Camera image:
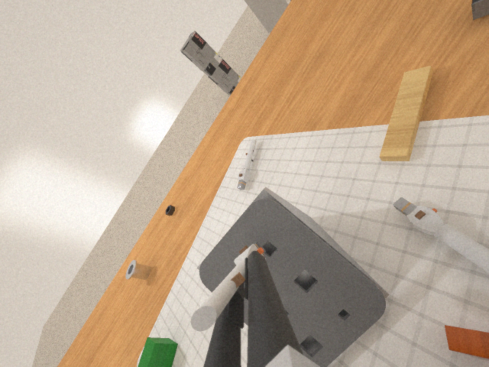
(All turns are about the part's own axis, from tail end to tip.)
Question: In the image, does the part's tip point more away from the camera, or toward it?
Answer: Away

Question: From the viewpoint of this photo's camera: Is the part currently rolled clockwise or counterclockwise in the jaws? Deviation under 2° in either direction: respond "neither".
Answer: Clockwise
